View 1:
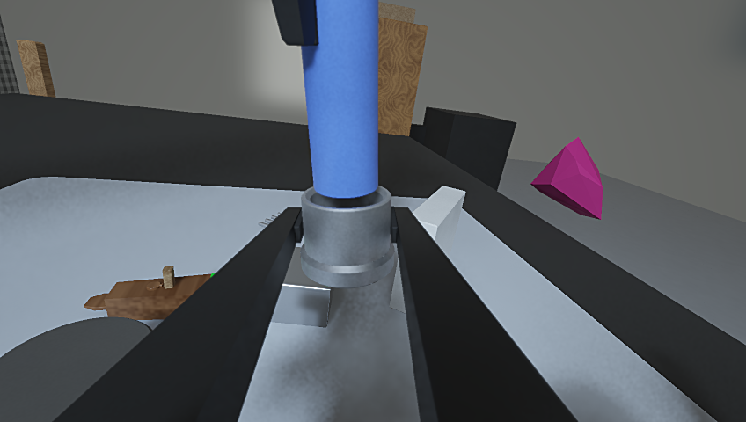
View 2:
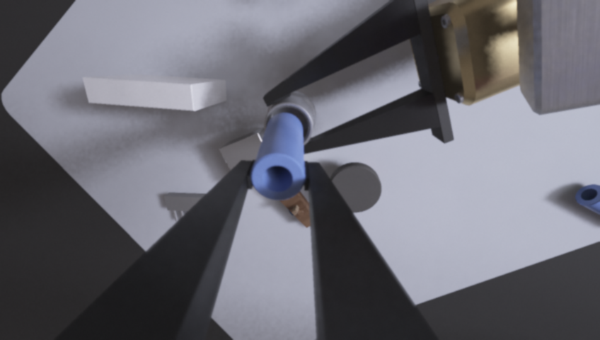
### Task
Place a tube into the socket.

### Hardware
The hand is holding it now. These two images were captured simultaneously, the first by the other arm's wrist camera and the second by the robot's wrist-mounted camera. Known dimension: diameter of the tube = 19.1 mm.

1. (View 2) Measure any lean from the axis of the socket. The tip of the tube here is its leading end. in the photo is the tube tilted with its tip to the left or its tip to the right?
left

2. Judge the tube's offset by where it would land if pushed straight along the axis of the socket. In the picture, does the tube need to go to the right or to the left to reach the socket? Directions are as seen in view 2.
It needs to go to the right.

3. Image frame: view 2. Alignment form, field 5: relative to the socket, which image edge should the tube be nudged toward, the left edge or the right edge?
Right edge

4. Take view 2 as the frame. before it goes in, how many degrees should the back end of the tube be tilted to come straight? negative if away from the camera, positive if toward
-2°

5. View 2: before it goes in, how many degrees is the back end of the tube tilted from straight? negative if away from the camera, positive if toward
+2°

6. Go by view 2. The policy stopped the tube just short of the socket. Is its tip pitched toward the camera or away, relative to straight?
Its tip is pitched away from the camera.

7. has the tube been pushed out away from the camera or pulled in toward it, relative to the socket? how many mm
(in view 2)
pushed out away from the camera, 1.4 mm
